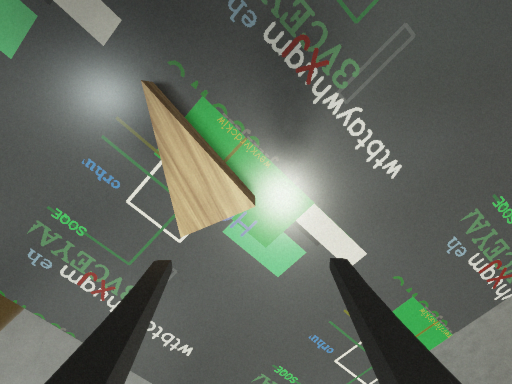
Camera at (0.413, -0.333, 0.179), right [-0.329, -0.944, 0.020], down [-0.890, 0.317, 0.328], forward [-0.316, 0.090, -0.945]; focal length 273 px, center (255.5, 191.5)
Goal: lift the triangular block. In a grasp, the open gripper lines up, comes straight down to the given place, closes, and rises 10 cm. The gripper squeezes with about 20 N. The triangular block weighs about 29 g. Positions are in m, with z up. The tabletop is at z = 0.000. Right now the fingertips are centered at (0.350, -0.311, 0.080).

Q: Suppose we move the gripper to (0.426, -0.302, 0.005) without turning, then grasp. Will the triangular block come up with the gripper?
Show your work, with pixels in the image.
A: Open fingertips: (137, 93) and (249, 93)
Their height above the table: 0.005 m
Way in: clear.
The fingers overlap it by 0.014 m from their tips.
Width at the pads: 0.006 m
Once gripped, the pads press on it about 15° from head-on.
Weight: about 29 g
Center of mass: (197, 175), 0.054 m horizontally from the middle of where it's gripped
The pads can hold that.
Answer: Yes.
